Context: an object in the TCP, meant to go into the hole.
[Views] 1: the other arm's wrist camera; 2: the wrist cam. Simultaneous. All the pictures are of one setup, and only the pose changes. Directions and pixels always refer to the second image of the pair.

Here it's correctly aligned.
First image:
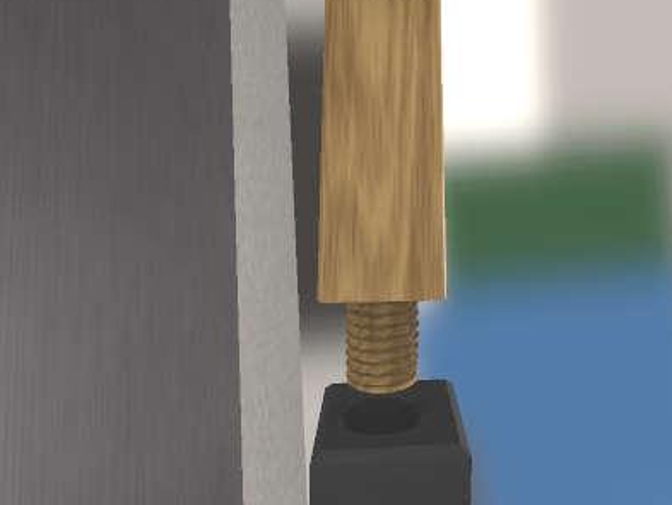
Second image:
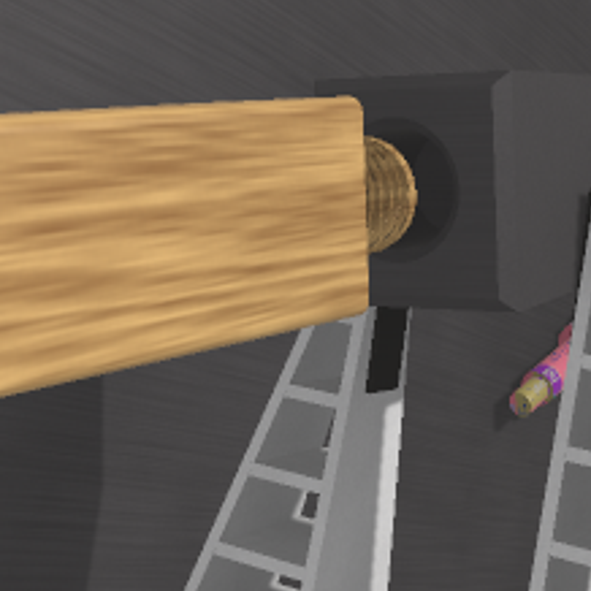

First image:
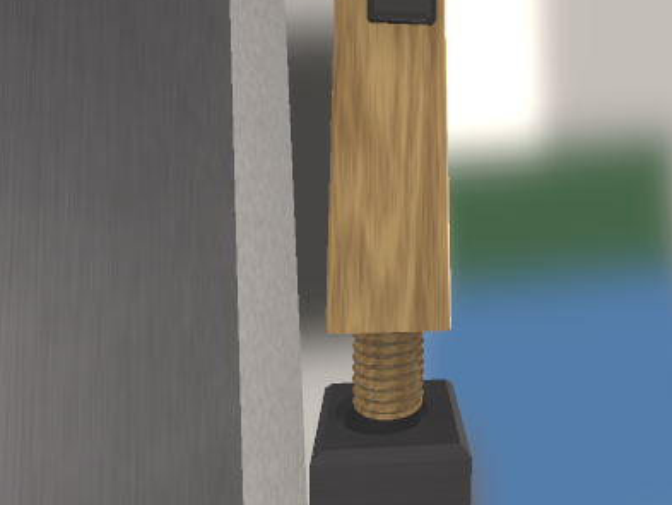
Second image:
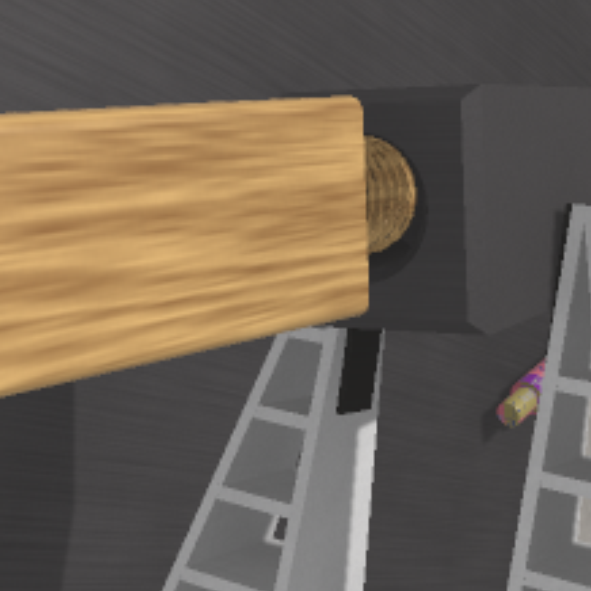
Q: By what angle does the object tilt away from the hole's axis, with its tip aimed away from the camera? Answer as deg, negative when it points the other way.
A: 0.0

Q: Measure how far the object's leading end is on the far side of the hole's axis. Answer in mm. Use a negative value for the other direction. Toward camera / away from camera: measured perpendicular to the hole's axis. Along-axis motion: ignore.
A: -2

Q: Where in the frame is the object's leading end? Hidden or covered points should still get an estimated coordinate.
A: (367, 193)

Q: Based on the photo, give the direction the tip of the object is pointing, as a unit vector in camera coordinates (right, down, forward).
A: [0.42, -0.03, 0.90]

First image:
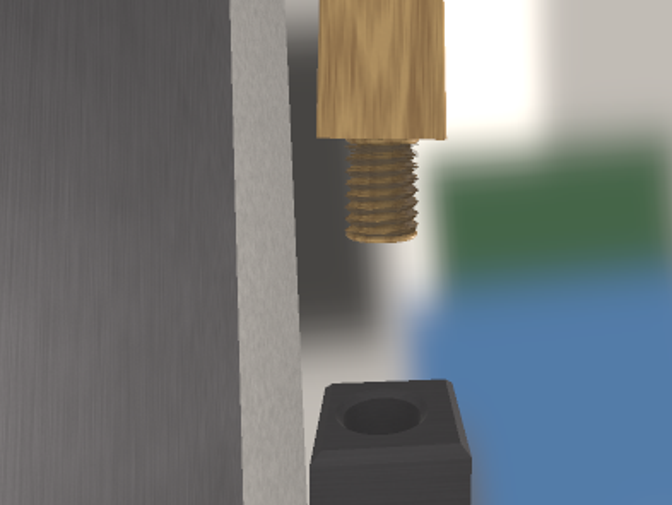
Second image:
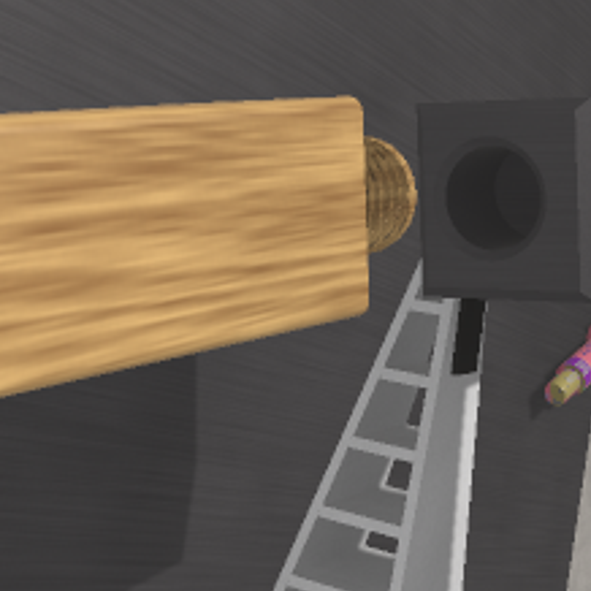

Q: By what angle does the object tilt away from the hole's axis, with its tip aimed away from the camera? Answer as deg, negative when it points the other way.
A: 0.0

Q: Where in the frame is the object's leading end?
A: (367, 193)

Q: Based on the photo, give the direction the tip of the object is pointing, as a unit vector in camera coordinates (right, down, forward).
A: [0.42, -0.03, 0.91]

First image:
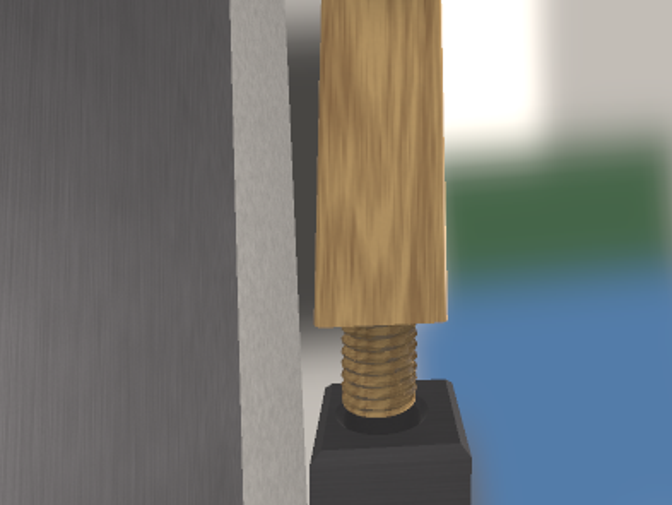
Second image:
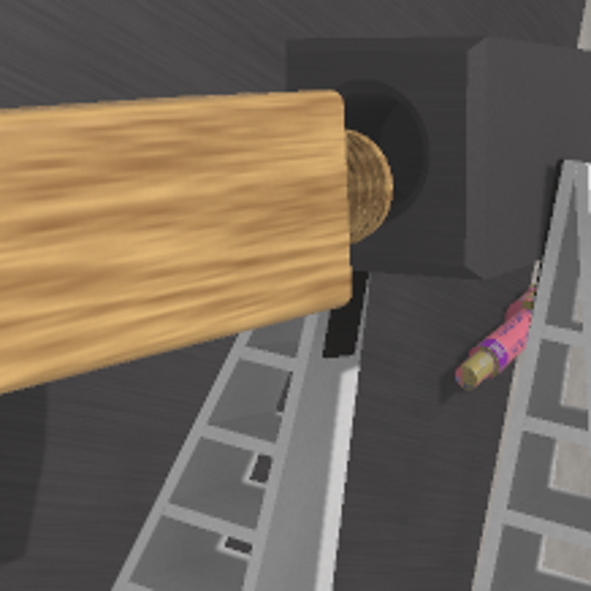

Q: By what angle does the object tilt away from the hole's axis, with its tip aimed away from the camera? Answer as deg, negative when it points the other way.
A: -0.1

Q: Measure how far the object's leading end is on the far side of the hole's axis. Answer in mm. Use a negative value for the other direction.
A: 1

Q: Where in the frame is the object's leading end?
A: (343, 185)

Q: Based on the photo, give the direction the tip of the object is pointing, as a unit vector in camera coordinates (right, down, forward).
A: [0.38, -0.04, 0.92]
